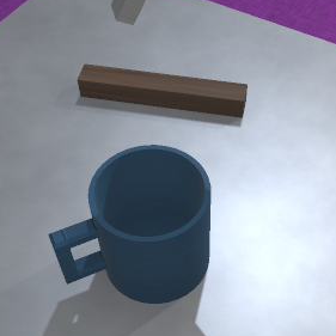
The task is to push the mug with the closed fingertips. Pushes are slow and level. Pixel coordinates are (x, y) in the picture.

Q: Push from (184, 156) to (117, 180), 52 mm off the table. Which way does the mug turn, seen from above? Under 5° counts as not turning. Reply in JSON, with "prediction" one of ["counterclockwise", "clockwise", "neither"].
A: {"prediction": "counterclockwise"}
